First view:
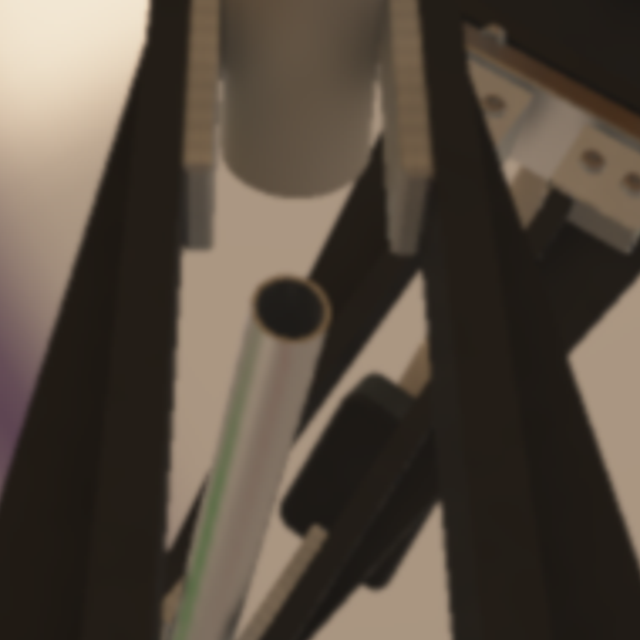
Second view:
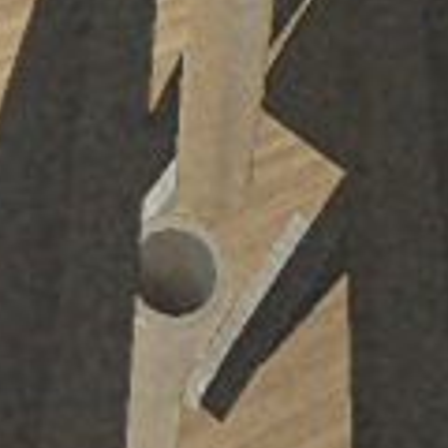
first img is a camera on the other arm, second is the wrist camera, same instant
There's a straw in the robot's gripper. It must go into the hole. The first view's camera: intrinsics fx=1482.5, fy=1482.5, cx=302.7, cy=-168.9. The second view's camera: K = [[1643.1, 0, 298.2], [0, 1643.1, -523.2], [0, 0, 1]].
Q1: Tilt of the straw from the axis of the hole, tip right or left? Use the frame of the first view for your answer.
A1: right

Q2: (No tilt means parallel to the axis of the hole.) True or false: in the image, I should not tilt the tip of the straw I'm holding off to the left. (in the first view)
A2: False

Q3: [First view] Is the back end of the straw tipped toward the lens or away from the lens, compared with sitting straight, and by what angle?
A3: Away from the lens, 5°

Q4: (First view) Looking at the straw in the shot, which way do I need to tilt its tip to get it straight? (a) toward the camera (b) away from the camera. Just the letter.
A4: b

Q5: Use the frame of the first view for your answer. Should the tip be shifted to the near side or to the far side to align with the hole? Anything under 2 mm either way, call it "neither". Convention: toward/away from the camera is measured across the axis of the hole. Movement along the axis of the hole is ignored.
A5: neither

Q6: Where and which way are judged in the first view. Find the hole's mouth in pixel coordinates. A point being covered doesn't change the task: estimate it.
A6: x=294, y=146

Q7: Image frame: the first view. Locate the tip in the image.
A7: x=290, y=308

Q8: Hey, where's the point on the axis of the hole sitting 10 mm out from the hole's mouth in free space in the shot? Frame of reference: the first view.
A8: x=290, y=224

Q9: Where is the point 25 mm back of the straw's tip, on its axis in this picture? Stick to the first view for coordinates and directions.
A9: x=253, y=445

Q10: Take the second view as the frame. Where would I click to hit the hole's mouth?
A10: x=173, y=271

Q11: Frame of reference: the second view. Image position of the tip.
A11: x=213, y=180

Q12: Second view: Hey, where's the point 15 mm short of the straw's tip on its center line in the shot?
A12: x=220, y=105

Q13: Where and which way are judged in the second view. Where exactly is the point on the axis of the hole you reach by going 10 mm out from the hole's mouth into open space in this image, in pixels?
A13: x=190, y=229

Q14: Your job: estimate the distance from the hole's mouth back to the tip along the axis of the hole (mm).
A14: 22.2

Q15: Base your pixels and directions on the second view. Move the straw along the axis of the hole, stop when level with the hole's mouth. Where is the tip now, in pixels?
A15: x=173, y=277

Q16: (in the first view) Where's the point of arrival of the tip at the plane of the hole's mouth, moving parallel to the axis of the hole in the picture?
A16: x=298, y=143
